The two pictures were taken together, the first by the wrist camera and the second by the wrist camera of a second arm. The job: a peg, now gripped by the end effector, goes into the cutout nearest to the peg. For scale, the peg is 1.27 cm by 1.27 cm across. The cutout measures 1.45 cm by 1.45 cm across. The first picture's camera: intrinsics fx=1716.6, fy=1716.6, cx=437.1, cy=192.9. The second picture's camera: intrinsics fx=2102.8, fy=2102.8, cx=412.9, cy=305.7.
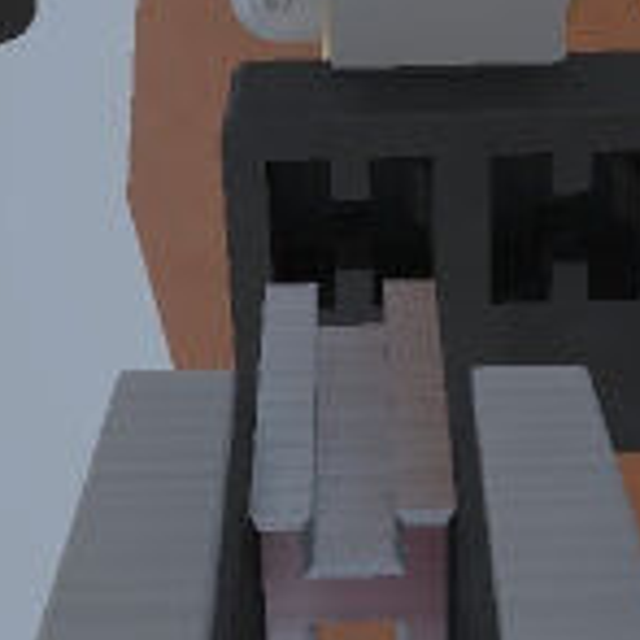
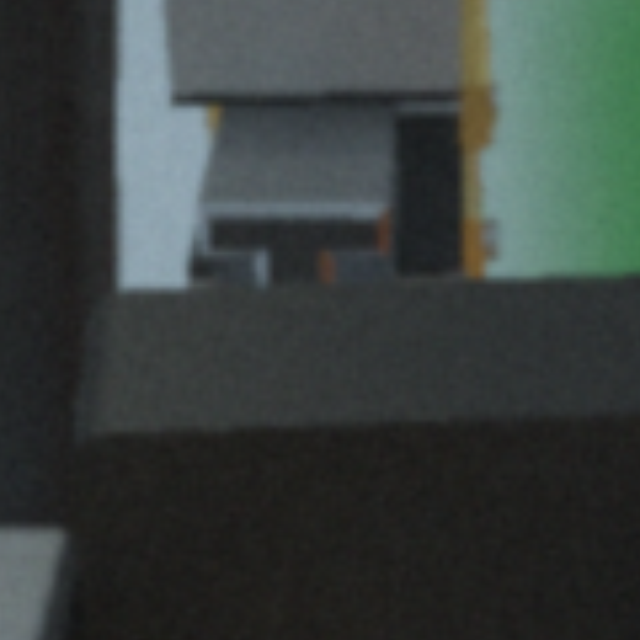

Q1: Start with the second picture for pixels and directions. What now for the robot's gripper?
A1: Swing the peg's back end 5 degrees to the left, pivoting on its leading end. Then push it straight in.
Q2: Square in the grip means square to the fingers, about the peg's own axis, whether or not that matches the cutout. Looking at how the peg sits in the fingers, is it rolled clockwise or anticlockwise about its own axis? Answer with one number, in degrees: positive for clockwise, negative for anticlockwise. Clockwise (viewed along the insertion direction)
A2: -1
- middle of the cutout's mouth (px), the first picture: [351, 235]
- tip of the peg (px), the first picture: [352, 348]
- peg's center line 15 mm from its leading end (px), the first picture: [354, 465]
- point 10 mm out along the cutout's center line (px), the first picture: [352, 284]
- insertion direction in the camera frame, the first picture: [-0.05, -0.39, 0.92]
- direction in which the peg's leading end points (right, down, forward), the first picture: [-0.05, -0.46, 0.88]
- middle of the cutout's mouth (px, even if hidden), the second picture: [291, 449]
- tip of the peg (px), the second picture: [294, 293]
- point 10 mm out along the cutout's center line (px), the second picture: [288, 367]
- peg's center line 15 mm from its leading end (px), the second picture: [307, 200]
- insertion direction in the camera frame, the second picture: [0.07, 0.46, -0.89]
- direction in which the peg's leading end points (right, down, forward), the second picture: [-0.01, 0.46, -0.89]
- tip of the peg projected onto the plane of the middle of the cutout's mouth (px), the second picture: [302, 449]
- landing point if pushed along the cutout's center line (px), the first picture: [352, 241]
